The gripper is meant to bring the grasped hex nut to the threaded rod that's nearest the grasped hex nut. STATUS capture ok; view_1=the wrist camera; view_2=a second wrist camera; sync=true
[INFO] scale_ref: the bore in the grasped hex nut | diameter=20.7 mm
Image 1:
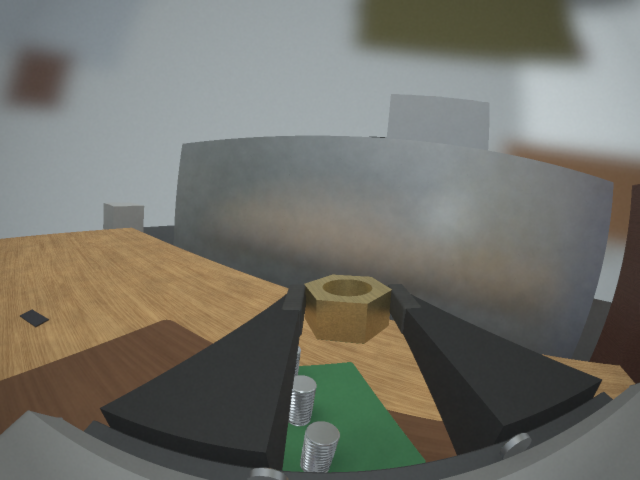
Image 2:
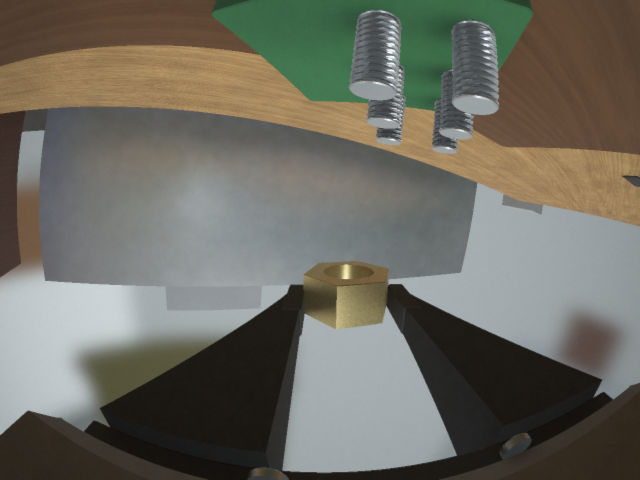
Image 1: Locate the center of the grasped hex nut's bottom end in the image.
(346, 323)

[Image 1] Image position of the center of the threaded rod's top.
(322, 432)

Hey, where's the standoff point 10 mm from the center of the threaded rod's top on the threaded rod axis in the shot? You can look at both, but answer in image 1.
(325, 421)

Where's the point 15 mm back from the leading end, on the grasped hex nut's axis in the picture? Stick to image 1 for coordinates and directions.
(347, 291)

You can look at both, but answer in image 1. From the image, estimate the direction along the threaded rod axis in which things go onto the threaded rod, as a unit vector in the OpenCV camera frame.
[-0.13, 0.98, 0.16]

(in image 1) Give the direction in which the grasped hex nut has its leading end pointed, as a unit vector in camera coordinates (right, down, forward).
[0.00, 0.99, 0.17]

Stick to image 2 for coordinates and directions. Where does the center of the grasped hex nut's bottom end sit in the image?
(348, 271)

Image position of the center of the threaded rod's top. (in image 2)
(372, 92)

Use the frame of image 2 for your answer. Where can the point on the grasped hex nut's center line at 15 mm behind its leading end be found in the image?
(347, 305)

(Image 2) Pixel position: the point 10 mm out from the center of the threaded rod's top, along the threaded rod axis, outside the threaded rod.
(370, 114)

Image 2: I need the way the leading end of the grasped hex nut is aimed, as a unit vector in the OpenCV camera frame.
[0.00, -0.99, -0.17]

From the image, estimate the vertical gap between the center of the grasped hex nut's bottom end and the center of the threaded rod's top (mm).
73.8 mm

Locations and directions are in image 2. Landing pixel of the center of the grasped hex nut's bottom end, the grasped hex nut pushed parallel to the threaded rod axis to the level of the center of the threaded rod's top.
(372, 92)

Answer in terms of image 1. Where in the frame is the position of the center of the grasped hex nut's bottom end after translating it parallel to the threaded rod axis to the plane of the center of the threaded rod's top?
(322, 432)

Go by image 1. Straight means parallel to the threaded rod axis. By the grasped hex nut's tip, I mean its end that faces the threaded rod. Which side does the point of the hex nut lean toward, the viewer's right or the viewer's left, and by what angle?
The viewer's right, 7.2°

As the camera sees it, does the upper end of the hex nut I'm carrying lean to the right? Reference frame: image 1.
No

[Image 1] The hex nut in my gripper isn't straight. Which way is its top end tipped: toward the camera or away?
Toward the camera.

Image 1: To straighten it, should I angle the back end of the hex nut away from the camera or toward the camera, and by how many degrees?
Away from the camera, 1.8 degrees
